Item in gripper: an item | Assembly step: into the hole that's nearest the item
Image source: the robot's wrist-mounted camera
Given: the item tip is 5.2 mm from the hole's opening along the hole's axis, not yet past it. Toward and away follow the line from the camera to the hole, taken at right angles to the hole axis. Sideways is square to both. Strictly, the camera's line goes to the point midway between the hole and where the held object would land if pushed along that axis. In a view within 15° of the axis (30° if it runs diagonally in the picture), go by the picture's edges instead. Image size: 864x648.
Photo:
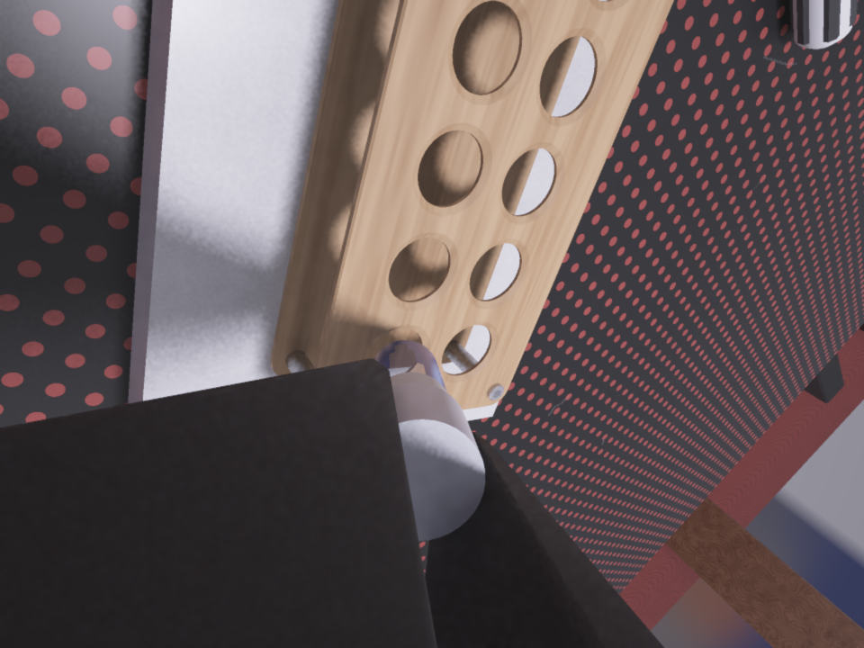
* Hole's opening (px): [395, 359]
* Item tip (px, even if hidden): [404, 371]
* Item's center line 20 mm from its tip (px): [409, 406]
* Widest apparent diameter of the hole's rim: 67 px
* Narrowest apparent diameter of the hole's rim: 45 px
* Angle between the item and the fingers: 6°
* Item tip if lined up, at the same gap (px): [407, 373]
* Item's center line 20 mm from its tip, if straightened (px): [458, 434]
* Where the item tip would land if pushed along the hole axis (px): [392, 357]

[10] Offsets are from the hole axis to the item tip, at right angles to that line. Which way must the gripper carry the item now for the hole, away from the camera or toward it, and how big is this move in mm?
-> Away from the camera, 1.1 mm.

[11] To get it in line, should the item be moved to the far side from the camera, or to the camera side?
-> To the far side from the camera, 1.1 mm.

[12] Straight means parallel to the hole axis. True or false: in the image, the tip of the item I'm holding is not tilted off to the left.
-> True

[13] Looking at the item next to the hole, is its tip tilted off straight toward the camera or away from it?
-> Its tip is tilted off away from the camera.
